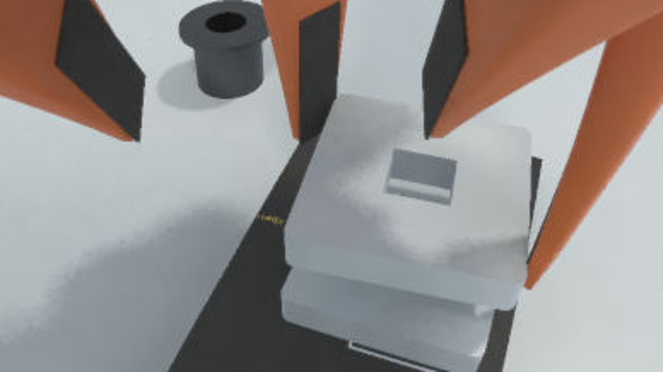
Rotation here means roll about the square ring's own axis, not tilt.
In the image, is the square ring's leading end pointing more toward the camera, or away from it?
Away

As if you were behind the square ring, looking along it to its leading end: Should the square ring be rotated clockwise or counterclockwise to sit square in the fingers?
Clockwise
